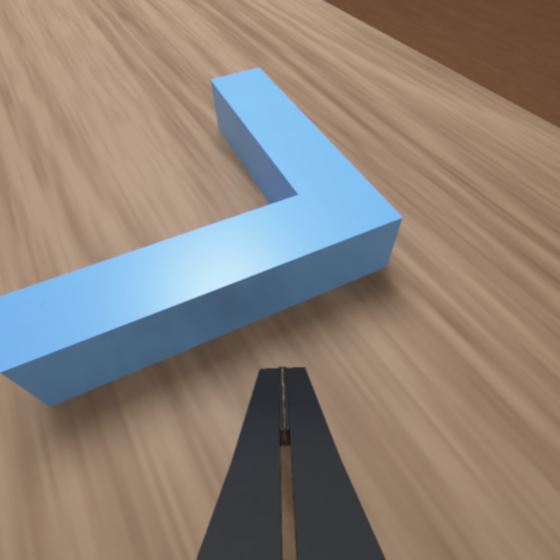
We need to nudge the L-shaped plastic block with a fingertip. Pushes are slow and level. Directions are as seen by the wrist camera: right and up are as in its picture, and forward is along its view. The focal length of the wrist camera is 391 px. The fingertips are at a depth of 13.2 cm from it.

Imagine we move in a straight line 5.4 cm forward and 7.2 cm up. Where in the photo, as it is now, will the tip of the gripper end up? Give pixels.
[281, 194]

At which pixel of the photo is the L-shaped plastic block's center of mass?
[247, 213]

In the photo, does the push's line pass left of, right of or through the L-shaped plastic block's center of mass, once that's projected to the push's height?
Right of it

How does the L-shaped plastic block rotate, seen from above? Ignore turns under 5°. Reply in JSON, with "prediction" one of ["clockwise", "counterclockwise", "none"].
{"prediction": "counterclockwise"}
